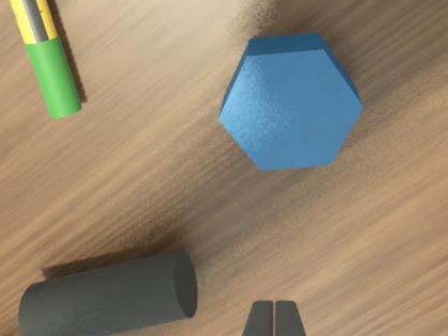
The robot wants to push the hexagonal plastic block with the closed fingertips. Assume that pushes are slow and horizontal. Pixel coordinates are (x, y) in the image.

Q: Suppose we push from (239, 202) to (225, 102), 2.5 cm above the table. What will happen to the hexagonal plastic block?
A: It slides, and turns clockwise by about 20° (seen from above).
